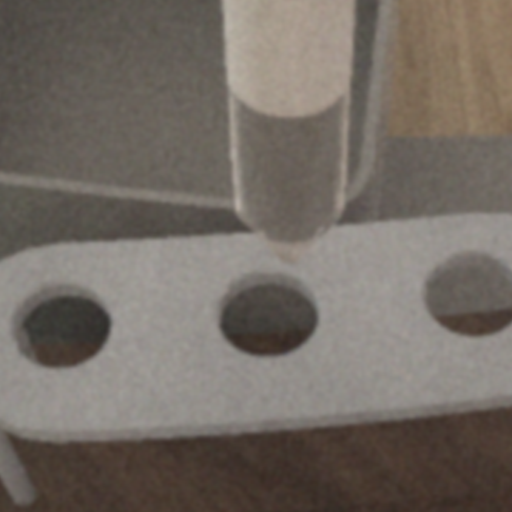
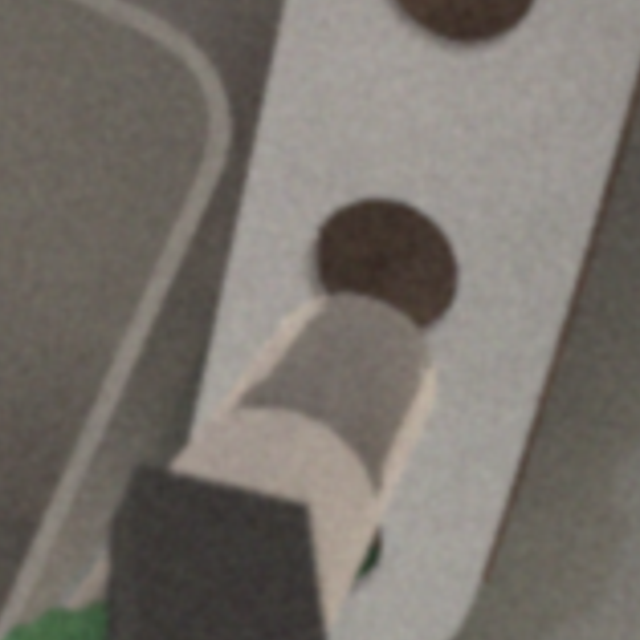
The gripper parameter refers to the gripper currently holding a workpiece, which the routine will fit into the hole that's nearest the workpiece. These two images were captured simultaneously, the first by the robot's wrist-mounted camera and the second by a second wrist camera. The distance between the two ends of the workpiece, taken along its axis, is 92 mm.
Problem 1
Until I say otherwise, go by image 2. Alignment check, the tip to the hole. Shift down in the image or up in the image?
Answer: Down
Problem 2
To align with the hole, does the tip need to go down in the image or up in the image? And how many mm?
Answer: 3.6 mm down
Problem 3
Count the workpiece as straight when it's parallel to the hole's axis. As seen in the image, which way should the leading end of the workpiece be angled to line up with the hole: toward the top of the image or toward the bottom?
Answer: top
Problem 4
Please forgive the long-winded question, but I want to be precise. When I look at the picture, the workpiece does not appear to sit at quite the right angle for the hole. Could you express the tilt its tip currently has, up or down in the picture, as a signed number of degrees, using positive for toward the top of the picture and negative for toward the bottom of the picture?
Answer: -2°
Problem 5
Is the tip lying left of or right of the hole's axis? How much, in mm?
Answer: 5.2 mm right
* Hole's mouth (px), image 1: (268, 312)
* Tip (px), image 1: (289, 253)
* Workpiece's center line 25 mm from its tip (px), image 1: (289, 161)
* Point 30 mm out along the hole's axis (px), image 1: (260, 219)
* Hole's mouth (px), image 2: (381, 273)
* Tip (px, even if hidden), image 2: (381, 325)
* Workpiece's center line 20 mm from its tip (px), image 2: (340, 393)
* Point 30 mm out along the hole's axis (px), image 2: (323, 364)
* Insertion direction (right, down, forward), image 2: [0.33, -0.42, 0.84]
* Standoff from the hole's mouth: 25.8 mm
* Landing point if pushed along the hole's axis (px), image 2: (425, 250)
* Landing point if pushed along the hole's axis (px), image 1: (294, 330)
